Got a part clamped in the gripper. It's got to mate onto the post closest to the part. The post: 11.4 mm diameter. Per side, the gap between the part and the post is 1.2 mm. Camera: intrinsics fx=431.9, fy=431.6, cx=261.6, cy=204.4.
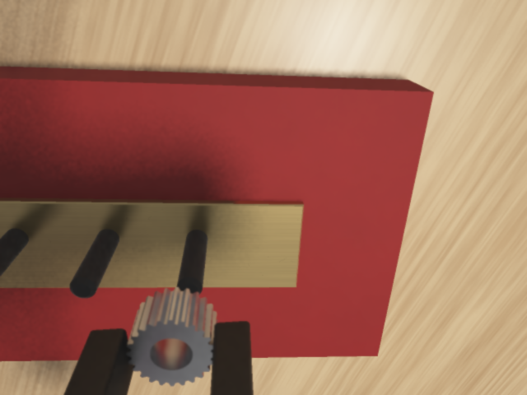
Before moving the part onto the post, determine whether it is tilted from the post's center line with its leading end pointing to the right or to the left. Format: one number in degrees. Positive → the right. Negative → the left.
0
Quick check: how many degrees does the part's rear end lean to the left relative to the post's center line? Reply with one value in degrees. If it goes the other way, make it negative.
0
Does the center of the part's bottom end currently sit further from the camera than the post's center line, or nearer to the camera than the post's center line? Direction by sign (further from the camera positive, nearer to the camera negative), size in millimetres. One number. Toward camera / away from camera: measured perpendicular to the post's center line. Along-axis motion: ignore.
-12
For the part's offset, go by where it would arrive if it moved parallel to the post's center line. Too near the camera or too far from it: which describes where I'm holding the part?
Too near the camera.
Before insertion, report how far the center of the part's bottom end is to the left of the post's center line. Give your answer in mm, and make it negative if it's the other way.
3
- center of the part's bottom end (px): (177, 319)
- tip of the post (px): (189, 290)
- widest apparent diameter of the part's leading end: 73 px
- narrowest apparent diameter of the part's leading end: 56 px
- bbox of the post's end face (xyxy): [180, 283, 197, 297]
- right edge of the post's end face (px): (197, 291)
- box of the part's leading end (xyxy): [140, 291, 213, 346]
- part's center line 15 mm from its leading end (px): (172, 351)
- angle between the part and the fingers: 0 degrees
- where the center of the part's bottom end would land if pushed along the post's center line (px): (186, 267)
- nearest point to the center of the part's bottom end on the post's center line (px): (181, 345)
